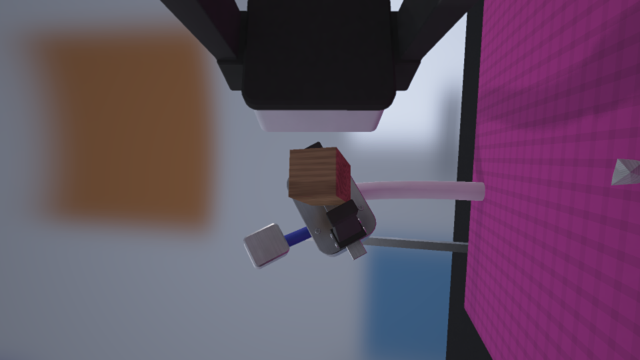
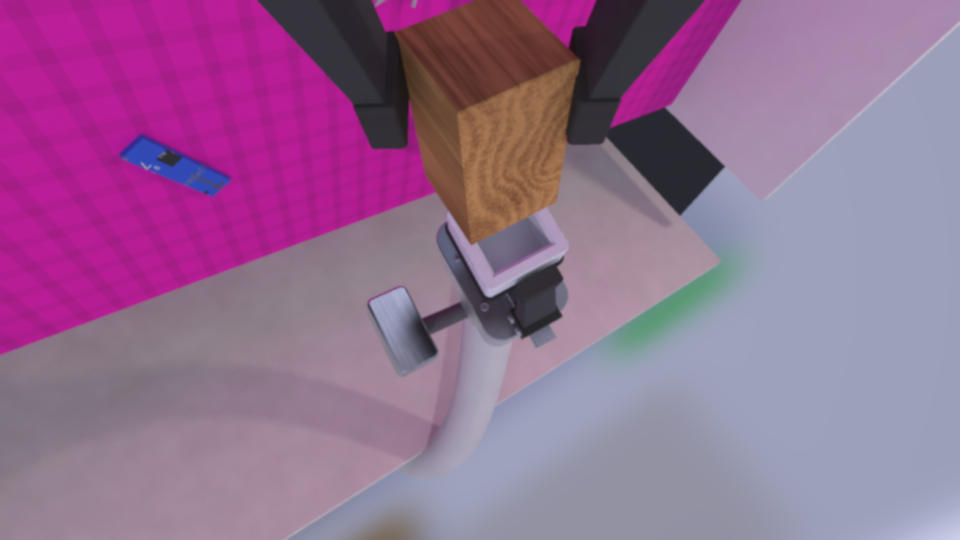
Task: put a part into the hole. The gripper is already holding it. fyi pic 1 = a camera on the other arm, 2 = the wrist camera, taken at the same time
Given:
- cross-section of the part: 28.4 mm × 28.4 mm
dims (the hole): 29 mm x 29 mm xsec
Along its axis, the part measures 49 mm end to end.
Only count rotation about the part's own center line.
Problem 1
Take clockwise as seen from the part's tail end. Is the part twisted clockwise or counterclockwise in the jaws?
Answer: counterclockwise
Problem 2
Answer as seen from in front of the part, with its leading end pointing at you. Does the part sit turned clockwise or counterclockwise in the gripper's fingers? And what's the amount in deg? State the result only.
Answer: clockwise, 29°
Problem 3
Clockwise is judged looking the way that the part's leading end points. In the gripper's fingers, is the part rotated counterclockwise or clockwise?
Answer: counterclockwise
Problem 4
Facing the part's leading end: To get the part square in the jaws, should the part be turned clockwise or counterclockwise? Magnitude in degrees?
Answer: counterclockwise, 29°
